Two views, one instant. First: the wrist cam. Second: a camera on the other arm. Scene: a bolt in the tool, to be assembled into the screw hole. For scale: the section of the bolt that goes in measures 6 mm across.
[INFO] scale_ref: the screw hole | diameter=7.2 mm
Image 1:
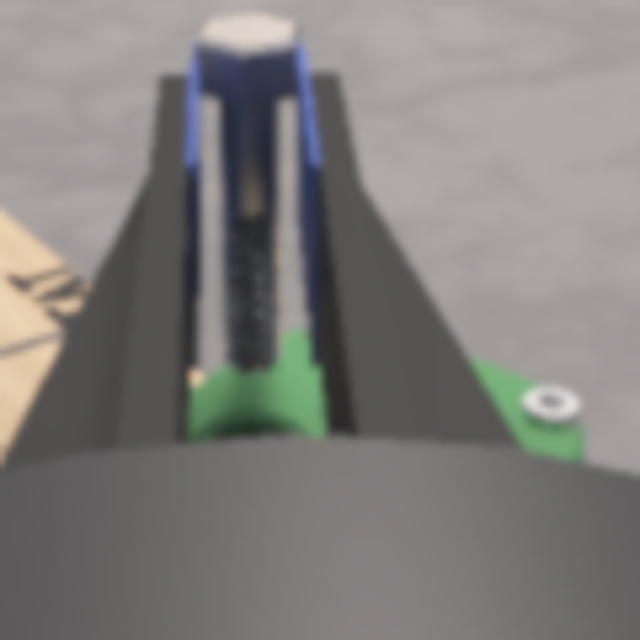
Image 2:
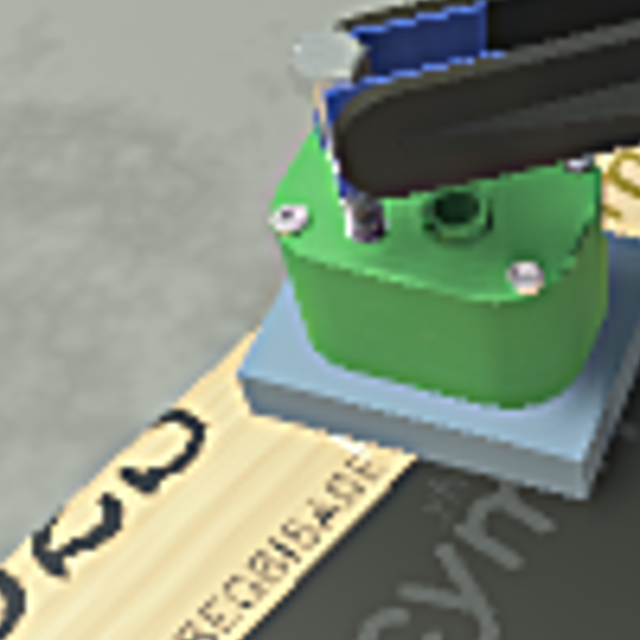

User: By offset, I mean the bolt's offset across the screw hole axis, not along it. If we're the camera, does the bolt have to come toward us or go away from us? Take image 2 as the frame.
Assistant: away from us

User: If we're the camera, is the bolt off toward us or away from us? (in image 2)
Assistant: toward us

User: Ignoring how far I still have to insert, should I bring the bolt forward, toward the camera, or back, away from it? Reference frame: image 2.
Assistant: I should bring it back.

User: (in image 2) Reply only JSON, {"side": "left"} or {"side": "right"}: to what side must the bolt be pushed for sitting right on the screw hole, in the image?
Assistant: {"side": "right"}
